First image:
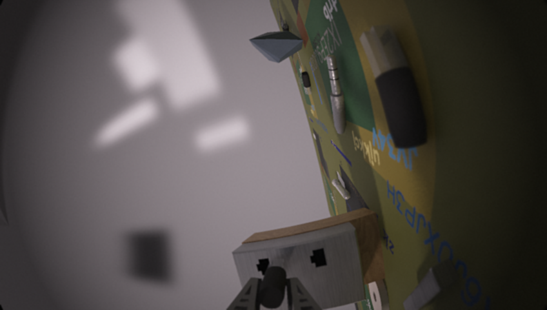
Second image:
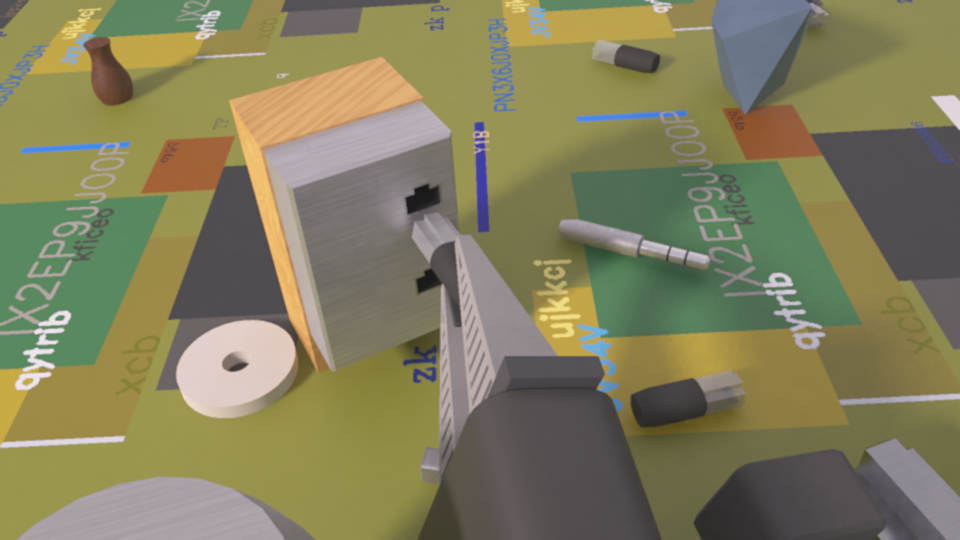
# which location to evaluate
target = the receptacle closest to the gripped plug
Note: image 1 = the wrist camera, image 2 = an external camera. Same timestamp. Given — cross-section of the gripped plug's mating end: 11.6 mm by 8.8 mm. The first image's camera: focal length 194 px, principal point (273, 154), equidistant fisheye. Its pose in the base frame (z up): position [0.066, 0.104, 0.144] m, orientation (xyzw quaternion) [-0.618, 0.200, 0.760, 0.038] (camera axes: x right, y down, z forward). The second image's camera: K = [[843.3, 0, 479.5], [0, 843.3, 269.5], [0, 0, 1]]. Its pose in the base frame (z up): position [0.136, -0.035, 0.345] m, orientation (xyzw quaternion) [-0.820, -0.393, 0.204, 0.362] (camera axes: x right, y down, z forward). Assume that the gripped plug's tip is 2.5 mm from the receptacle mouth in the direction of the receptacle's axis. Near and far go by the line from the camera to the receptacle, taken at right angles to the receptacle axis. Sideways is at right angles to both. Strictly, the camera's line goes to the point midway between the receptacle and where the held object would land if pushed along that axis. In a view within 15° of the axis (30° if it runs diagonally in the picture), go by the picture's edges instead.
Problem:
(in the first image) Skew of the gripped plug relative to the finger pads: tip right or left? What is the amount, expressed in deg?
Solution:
Right, 6°

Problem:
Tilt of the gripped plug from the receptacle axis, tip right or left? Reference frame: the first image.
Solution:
Left

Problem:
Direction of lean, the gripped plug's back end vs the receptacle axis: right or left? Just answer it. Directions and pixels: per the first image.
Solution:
Right

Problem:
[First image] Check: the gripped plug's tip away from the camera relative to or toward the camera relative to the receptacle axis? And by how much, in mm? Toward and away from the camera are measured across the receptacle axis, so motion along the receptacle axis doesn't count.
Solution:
Toward, 5.6 mm

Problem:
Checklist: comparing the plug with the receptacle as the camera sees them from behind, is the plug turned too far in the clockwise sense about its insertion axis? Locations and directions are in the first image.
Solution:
Yes

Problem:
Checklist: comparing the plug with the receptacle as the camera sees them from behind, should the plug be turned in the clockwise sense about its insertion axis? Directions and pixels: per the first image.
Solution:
No

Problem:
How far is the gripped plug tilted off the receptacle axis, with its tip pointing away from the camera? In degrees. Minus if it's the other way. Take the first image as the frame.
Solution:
3
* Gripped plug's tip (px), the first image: (278, 266)
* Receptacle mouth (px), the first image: (265, 266)
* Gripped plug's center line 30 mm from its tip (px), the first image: (272, 289)
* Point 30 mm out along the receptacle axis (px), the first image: (251, 288)
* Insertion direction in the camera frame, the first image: [0.20, 0.16, 0.97]
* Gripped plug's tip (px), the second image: (428, 226)
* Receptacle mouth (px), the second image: (423, 200)
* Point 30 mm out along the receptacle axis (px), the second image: (465, 250)
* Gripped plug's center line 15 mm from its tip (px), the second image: (449, 254)
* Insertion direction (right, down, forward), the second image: [-0.47, -0.56, 0.68]
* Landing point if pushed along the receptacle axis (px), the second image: (425, 222)
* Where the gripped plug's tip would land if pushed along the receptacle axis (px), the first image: (279, 265)
